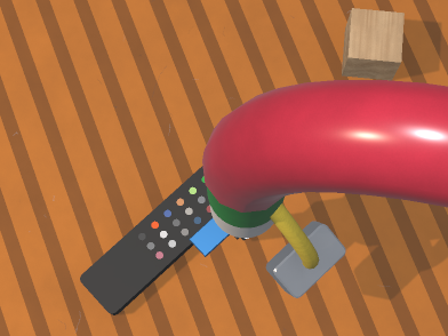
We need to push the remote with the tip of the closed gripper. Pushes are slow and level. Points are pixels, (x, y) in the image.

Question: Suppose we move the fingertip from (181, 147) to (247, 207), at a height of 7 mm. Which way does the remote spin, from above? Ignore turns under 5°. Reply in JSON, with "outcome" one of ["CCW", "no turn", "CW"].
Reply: {"outcome": "CW"}
